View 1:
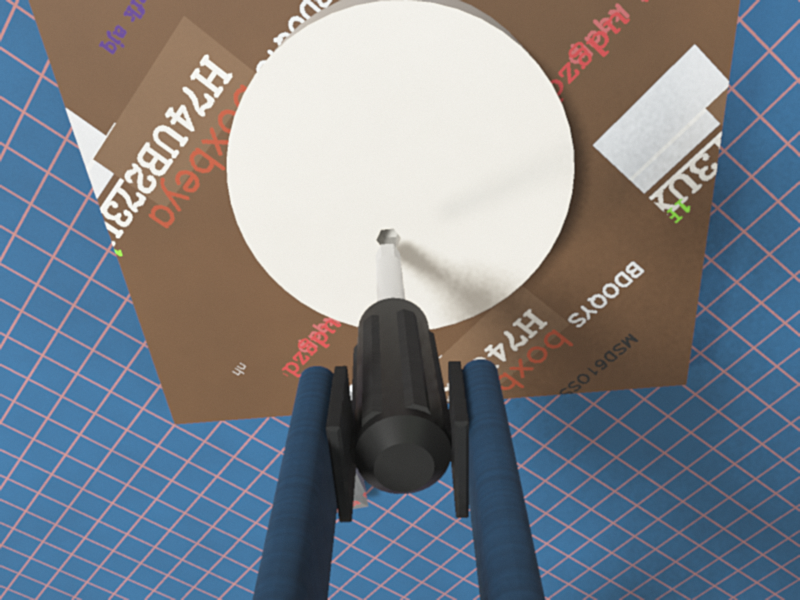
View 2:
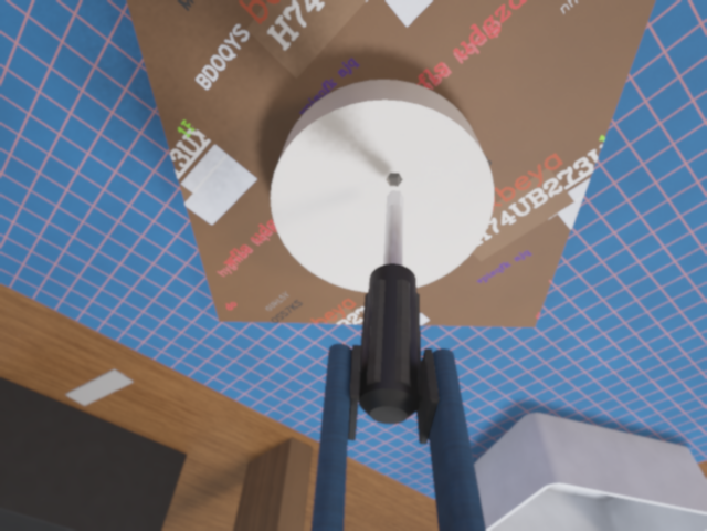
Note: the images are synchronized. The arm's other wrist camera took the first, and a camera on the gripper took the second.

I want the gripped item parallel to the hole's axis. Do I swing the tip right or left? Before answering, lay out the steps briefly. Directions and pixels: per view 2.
Tip at [395, 196]
50 mm back along its center line: [392, 288]
If it were straight, that would be at [401, 278]
The difference has a component of 10.3 px left
At about 3.19 px/mm, that's 10.3 / 3.19 = 3.2 mm
Its rear end leans asin(3.2 / 50) = 4° that way, so its tip points right
Answer: left
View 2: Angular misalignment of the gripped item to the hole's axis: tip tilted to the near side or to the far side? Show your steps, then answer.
If it were straight, the gripped item would be seen about 30° from end-on
It's seen about 35° from end-on
Its rear end leans 35 - 30 = 5° to the far side, so its tip points to the near side
Answer: near side
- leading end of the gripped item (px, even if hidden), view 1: [387, 253]
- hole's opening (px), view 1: [388, 239]
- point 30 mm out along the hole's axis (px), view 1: [386, 289]
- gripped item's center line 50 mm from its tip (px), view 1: [394, 337]
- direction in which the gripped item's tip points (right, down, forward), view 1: [-0.04, -0.42, 0.91]
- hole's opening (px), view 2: [394, 179]
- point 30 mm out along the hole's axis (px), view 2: [397, 219]
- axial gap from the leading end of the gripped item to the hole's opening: 11.6 mm
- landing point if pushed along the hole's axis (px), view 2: [394, 181]
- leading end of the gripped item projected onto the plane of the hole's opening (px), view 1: [388, 235]
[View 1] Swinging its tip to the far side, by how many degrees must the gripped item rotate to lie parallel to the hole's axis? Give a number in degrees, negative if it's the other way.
-6
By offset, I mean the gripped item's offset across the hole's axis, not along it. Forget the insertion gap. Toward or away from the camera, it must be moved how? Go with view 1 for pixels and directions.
Away from the camera
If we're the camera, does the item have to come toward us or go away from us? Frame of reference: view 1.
away from us
